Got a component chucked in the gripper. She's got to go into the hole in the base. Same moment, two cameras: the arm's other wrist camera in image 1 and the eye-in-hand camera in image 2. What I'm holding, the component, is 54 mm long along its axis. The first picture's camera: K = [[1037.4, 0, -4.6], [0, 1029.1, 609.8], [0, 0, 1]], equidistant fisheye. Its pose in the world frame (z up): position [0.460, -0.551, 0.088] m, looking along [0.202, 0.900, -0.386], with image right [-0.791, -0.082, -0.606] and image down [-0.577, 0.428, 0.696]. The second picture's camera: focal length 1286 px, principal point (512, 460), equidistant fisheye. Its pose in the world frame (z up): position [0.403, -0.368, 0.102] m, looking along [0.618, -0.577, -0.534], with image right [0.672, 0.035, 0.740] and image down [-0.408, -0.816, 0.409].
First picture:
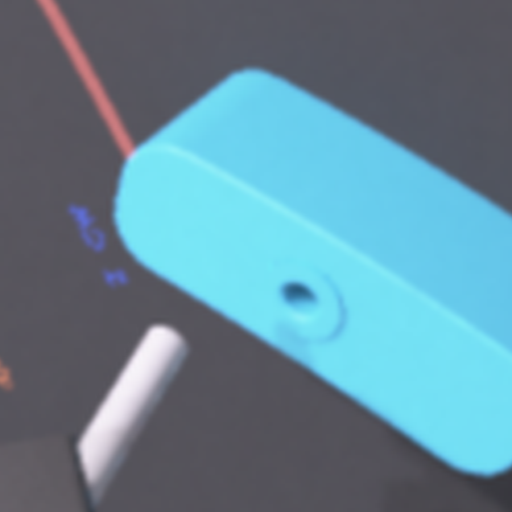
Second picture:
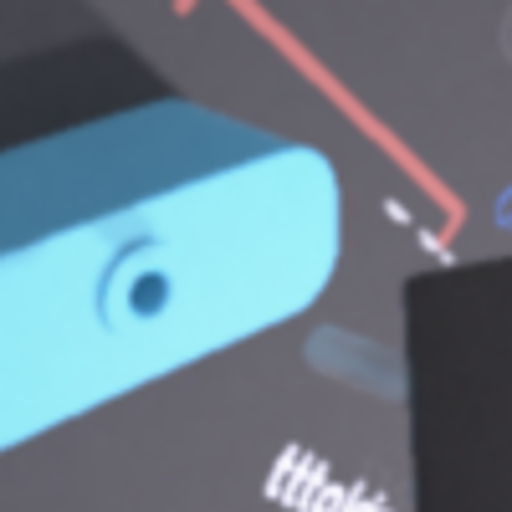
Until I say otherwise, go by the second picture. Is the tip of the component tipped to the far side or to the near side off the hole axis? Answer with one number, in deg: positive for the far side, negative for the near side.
13
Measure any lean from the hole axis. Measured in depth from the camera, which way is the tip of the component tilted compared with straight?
Away from the camera
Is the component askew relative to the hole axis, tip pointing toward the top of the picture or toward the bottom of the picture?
Down
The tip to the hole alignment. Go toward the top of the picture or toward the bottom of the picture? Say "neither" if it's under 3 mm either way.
Down
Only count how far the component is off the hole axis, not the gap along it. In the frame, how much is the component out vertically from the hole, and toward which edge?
4.8 mm, toward the top edge
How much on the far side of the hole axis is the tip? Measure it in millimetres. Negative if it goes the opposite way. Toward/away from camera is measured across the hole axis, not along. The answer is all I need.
8.8
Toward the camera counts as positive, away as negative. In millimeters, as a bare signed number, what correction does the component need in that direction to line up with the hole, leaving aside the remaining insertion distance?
8.8
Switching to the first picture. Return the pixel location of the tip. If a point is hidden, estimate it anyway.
(168, 341)
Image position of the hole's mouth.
(299, 301)
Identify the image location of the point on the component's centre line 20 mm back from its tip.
(98, 456)
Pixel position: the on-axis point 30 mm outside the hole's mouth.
(199, 419)
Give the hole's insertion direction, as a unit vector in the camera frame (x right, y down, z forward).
[0.61, -0.70, 0.39]
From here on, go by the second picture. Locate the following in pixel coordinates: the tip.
(324, 348)
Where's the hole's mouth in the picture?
(149, 293)
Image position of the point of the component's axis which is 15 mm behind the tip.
(394, 376)
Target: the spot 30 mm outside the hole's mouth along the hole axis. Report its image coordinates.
(295, 379)
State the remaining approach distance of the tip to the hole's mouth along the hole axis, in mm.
23.6 mm
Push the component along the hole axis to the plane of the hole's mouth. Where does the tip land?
(210, 286)
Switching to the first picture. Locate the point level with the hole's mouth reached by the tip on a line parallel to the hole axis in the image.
(249, 255)
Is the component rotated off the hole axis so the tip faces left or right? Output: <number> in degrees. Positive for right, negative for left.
-10
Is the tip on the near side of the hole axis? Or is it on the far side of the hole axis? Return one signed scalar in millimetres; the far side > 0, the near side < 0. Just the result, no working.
-0.3
